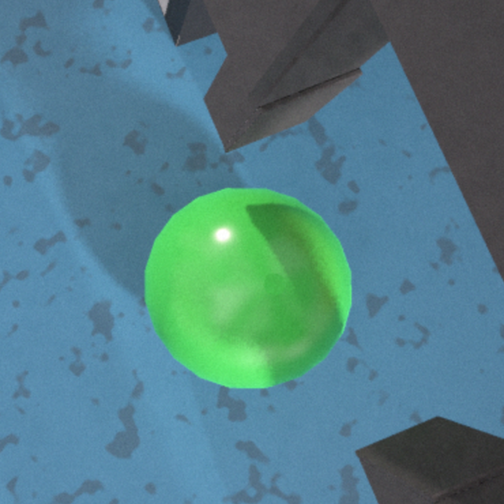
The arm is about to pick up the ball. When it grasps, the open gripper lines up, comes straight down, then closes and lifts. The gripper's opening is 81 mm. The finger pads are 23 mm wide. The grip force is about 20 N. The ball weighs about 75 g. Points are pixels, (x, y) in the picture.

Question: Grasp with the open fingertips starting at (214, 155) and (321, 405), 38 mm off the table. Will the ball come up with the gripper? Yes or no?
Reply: Yes
